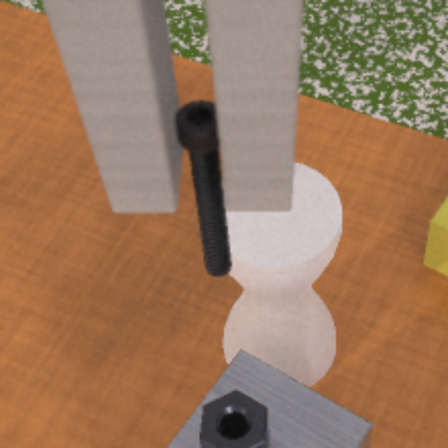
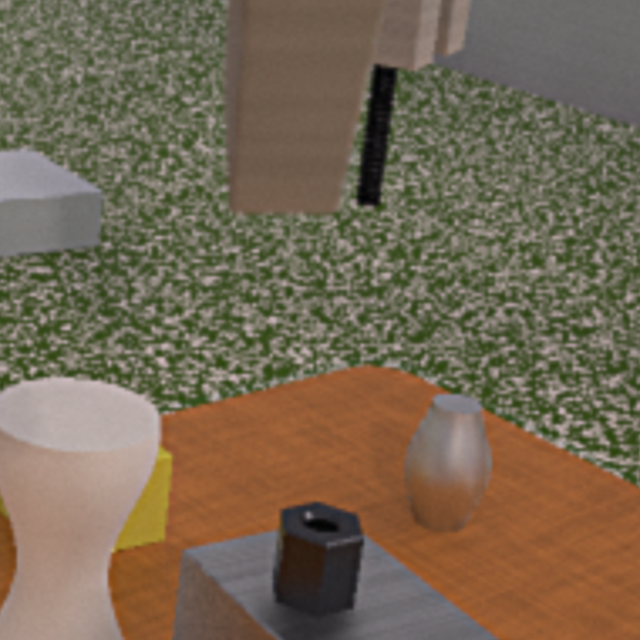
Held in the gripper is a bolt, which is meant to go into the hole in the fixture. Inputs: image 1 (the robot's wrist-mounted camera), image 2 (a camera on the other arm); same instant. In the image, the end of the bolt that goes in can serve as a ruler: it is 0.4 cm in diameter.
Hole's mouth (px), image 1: (233, 422)
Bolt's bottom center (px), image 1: (218, 267)
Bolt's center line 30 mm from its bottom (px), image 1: (201, 128)
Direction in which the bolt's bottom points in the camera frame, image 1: [0.00, 0.62, 0.78]
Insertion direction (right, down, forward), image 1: [0.00, 0.62, 0.79]
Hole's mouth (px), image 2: (322, 521)
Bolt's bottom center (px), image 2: (367, 203)
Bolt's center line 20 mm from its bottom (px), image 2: (384, 72)
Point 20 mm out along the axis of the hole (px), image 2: (337, 406)
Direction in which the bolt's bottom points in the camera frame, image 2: [-0.08, 0.95, 0.30]
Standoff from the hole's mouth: 0.0527 m
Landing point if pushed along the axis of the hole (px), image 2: (324, 519)
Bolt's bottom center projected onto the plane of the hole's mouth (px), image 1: (238, 422)

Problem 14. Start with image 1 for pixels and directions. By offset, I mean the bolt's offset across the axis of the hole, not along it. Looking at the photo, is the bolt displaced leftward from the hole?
No
